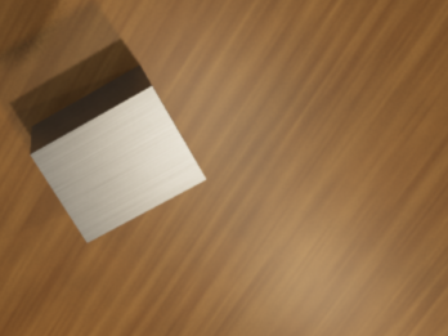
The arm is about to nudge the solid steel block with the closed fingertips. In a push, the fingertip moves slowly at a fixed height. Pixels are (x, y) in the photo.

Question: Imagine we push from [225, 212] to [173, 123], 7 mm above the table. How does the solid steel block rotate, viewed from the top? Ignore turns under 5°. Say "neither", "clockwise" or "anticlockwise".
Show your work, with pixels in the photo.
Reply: In the photo, it goes mostly up.
The center of mass is at [114, 151]. Projected to the push's height, it's at [112, 144].
The push's line passes right of the center of mass.
Pushing up, right of the center of mass, turns it counterclockwise.
Answer: anticlockwise
